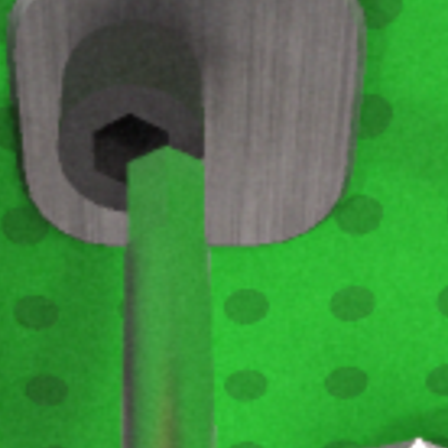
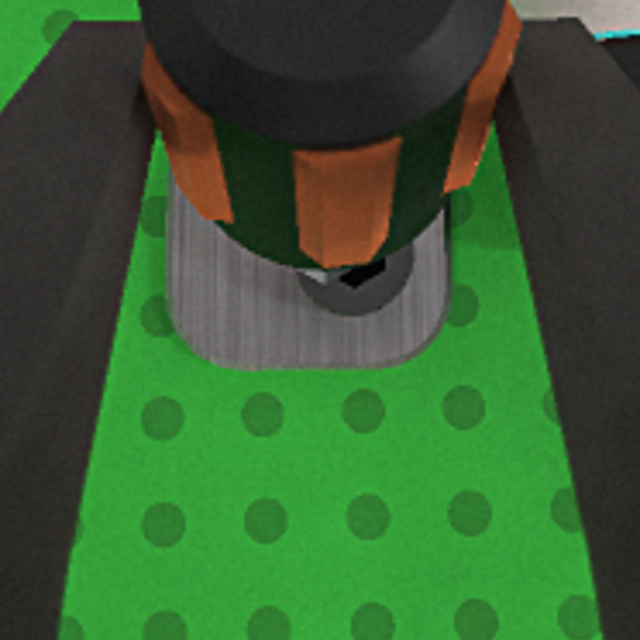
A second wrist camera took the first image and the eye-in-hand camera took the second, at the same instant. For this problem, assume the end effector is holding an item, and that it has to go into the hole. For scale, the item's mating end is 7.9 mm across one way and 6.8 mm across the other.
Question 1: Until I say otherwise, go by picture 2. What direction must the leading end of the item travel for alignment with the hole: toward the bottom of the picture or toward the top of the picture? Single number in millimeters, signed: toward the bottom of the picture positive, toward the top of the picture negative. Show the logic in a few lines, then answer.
Tip at [324, 250], hole at [353, 252]
Gap along the axis ≈ 3.6 mm
Pushed straight in, it lands at [324, 252]
Its miss has a component of 0.4 px toward the bottom of the picture
Scale that way ≈ 8.86 px/mm
Offset = 0.4 / 8.86 = 0.0 mm
So: 0.0
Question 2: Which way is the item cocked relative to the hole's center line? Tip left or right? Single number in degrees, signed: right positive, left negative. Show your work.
Tip at [324, 250]
50 mm back along its center line: [323, 104]
If it were straight, that would be at [329, 205]
The difference has a component of 6.0 px left
At about 12.36 px/mm, that's 6.0 / 12.36 = 0.5 mm
Its tail end leans asin(0.5 / 50) = 1° that way, so its tip points right
So: 1
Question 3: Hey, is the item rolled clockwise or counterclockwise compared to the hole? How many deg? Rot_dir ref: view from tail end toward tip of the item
0°
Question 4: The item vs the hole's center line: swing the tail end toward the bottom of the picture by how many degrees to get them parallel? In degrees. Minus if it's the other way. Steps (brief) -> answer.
Tip at [324, 250]
50 mm back along its center line: [323, 104]
If it were straight, that would be at [329, 205]
The difference has a component of 102.6 px toward the top of the picture
At about 12.32 px/mm, that's 102.6 / 12.32 = 8.3 mm
Its tail end leans asin(8.3 / 50) = 10° that way, so its tip points toward the bottom of the picture
So: 10
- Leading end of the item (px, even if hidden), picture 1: [166, 174]
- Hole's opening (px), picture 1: [130, 151]
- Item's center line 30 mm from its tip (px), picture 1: [168, 441]
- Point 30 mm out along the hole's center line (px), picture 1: [124, 370]
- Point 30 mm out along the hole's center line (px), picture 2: [362, 230]
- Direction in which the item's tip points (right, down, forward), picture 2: [0.01, 0.39, 0.92]
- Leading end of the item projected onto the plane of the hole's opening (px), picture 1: [166, 150]
